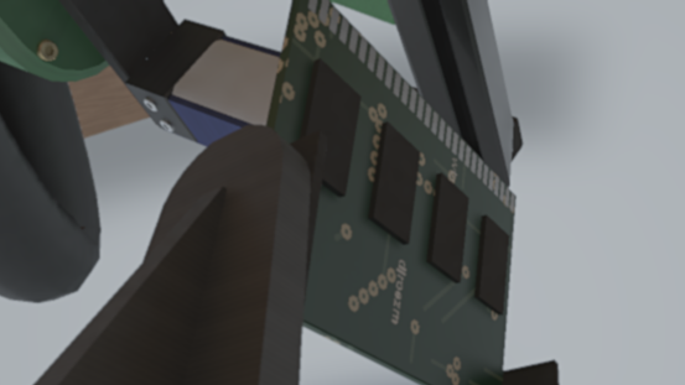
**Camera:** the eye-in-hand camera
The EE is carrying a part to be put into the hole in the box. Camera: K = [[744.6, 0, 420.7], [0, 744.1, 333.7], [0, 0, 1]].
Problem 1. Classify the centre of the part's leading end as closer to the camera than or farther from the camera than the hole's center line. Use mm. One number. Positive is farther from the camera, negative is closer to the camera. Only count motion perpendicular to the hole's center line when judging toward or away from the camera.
-2
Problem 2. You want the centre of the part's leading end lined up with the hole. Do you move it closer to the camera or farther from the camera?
farther
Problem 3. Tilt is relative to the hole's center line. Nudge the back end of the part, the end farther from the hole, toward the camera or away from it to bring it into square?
Toward the camera
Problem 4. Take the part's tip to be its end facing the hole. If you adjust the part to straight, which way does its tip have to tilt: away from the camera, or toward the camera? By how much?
Away from the camera, 8 degrees
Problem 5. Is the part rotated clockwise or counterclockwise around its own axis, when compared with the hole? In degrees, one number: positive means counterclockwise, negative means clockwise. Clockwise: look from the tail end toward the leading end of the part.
18
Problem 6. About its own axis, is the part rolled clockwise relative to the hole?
no
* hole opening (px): (449,70)
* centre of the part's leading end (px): (427,107)
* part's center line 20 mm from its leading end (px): (412,224)
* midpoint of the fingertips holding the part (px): (410,287)
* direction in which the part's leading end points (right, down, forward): [0.11, -0.94, 0.32]
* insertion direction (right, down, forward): [0.10, -0.88, 0.46]
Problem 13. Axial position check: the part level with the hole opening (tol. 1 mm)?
no
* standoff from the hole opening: 11 mm
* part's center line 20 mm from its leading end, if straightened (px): (413,213)
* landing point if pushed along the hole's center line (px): (433,57)
